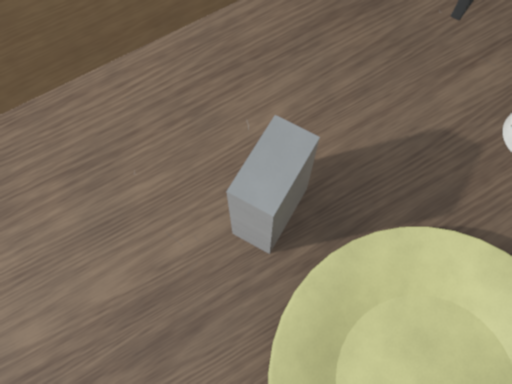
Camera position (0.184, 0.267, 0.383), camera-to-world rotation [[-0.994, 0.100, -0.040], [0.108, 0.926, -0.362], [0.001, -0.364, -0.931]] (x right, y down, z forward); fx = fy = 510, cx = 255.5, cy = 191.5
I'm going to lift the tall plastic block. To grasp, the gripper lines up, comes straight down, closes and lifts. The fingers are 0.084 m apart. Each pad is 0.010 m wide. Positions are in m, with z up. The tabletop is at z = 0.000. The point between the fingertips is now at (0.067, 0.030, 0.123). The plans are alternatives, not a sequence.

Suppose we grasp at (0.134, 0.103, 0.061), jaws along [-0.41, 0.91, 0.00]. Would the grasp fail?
Yes.

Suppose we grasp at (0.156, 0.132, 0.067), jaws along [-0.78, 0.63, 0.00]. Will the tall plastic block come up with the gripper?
Yes.

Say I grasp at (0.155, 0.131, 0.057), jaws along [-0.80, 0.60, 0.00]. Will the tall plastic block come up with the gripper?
Yes

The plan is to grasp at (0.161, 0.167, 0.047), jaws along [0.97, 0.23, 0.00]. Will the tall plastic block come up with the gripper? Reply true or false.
false

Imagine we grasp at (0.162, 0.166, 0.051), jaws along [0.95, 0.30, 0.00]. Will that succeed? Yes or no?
No

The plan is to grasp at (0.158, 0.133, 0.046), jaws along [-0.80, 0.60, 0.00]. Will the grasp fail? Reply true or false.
false

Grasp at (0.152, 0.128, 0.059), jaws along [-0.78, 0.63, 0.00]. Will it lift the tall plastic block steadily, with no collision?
Yes.

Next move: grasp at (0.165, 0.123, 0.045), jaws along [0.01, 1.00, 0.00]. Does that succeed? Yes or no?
No
